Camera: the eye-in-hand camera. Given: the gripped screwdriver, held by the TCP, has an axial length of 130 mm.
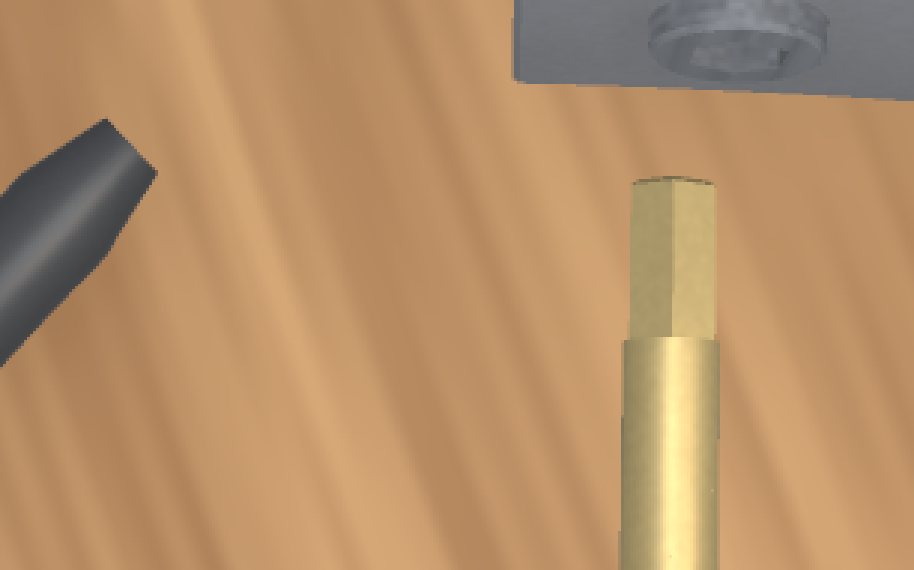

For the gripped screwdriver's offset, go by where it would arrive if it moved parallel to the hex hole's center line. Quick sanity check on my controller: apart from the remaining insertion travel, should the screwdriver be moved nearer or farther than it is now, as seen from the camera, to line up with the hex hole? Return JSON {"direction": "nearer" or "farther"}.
{"direction": "nearer"}
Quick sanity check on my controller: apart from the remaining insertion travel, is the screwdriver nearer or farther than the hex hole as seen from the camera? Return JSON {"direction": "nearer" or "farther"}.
{"direction": "farther"}
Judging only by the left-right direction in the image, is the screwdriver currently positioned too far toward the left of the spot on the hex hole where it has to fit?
Yes
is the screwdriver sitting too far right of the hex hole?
no
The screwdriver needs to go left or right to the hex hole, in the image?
Right
